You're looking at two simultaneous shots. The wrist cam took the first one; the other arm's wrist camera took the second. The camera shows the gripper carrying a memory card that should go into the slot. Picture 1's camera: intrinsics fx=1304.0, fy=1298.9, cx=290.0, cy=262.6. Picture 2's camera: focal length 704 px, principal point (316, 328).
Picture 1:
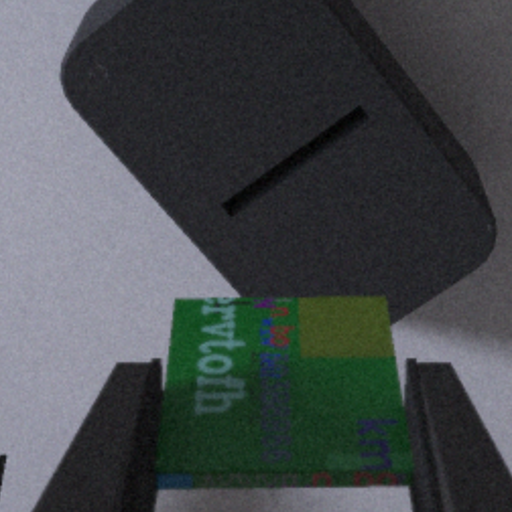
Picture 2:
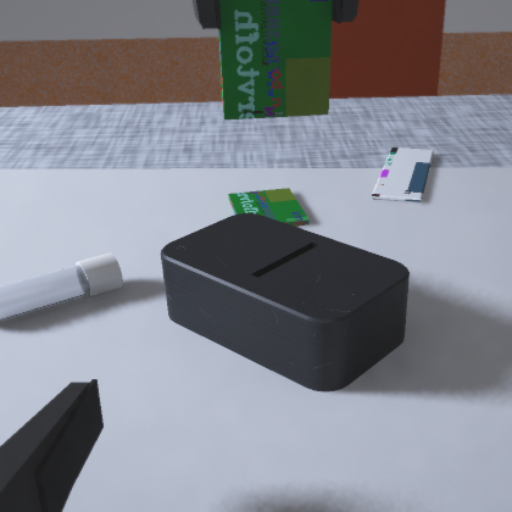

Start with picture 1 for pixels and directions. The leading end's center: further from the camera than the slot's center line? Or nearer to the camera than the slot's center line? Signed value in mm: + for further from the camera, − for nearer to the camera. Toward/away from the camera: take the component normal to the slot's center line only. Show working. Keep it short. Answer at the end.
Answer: Picture 1: leading end at (280, 304), slot at (294, 162)
Picture 2: leading end at (276, 116), slot at (286, 258)
Let g be the gap along the axis, d the offset away from picture 1's camera, and s the offset to the right in picture 1
s ≈ -2.0 mm
In picture 1 it looks 16.1 mm out along the axis: 0.37 g + 0.93 d + 0.01 s = 16.1
In picture 2 it looks 32.4 mm out along the axis: 0.9 g - 0.44 d + 0.09 s = 32.4
Solving: g = 37.4 mm, d = 2.5 mm
So: 2.5

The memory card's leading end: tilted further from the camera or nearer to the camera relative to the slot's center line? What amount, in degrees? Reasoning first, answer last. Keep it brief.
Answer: If it were straight, the memory card would be seen about 28° from end-on
It's seen about 31° from end-on
Its back end leans 31 - 28 = 3° further from the camera, so its leading end points nearer to the camera
So: nearer, 3 degrees

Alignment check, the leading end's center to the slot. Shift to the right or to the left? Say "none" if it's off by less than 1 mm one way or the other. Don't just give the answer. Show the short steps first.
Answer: Leading end at (280, 304), slot at (294, 162)
Gap along the axis ≈ 37.6 mm
Pushed straight in, it lands at (280, 179)
Its miss has a component of 14.4 px to the left
Scale that way ≈ 7.16 px/mm
Offset = 14.4 / 7.16 = 2.0 mm
So: right

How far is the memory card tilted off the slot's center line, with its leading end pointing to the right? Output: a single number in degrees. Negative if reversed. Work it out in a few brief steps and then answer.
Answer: Leading end at (280, 304)
30 mm back along its center line: (284, 467)
If it were straight, that would be at (280, 453)
The difference has a component of 3.5 px to the right
At about 10.66 px/mm, that's 3.5 / 10.66 = 0.3 mm
Its back end leans asin(0.3 / 30) = 1° that way, so its leading end points to the left
So: -1

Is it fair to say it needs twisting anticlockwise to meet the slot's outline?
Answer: Yes

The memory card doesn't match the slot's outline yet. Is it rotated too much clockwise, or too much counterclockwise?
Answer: It's rotated too much clockwise.
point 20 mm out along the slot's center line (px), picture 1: (295, 221)
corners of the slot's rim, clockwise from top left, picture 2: (250, 274), (312, 241), (319, 244), (257, 277)
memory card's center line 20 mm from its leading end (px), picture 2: (275, 22)
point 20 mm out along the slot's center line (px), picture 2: (284, 185)
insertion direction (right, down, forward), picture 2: [0.00, 0.85, 0.53]
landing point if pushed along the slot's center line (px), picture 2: (280, 264)

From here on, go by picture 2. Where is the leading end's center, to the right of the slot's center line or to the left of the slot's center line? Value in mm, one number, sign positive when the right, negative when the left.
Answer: -1.5

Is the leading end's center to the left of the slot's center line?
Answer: yes
